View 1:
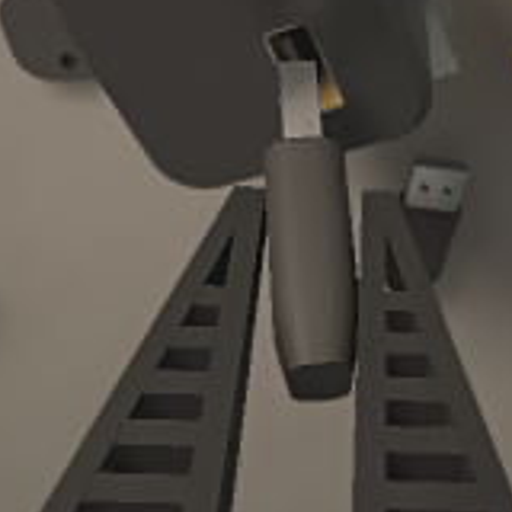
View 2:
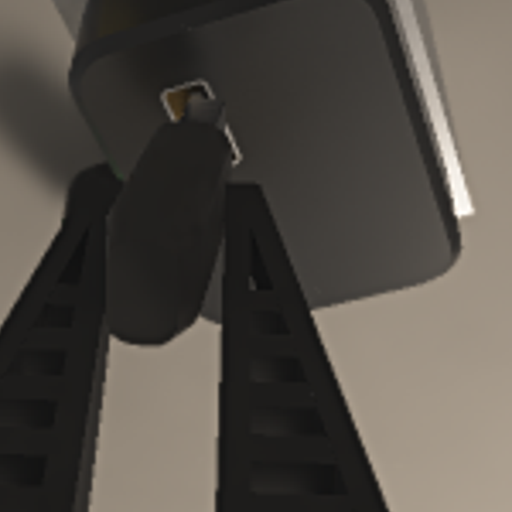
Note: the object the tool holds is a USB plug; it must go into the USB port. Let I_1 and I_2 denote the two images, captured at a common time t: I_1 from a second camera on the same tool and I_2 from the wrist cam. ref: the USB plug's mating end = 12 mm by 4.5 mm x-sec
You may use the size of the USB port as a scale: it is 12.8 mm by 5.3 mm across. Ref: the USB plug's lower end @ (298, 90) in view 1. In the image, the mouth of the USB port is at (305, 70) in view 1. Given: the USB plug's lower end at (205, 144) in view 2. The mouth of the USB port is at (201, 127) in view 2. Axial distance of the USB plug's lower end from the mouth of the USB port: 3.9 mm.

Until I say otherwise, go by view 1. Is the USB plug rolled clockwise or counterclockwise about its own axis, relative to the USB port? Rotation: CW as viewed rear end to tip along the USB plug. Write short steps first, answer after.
Across its tip, its midline runs from (280, 91) to (316, 90)
Matched to the USB port, that would run from (281, 95) to (314, 85)
So it's rolled about 22° clockwise
=> Clockwise

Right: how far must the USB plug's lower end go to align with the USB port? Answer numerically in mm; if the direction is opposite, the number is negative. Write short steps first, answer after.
Tip at (298, 90), USB port at (305, 70)
Gap along the axis ≈ 3.9 mm
Pushed straight in, it lands at (300, 73)
Its miss has a component of 4.7 px left
Scale that way ≈ 7.87 px/mm
Offset = 4.7 / 7.87 = 0.6 mm
=> 0.6

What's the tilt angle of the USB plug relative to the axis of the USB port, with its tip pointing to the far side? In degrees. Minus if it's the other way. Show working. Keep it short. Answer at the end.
If it were straight, the USB plug would be seen about 36° from end-on
It's seen about 52° from end-on
Its rear end leans 52 - 36 = 16° to the far side, so its tip points to the near side
=> -16

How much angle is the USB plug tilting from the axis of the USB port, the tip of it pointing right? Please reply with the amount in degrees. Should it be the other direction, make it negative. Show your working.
Tip at (298, 90)
30 mm back along its center line: (315, 307)
If it were straight, that would be at (280, 260)
The difference has a component of 40.6 px right
At about 9.43 px/mm, that's 40.6 / 9.43 = 4.3 mm
Its rear end leans asin(4.3 / 30) = 8° that way, so its tip points left
=> -8

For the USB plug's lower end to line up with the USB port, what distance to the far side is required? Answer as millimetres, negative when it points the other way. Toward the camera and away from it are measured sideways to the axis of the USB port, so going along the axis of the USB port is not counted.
-0.5
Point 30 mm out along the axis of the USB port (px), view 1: (288, 232)
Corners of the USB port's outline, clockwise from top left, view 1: (265, 36), (305, 23), (342, 103), (305, 114)
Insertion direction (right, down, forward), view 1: [0.01, -0.67, 0.74]
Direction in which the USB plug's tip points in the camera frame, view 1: [-0.10, -0.85, 0.51]
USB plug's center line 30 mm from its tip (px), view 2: (160, 252)
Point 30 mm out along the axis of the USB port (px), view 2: (190, 298)
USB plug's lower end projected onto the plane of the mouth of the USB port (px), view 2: (206, 125)
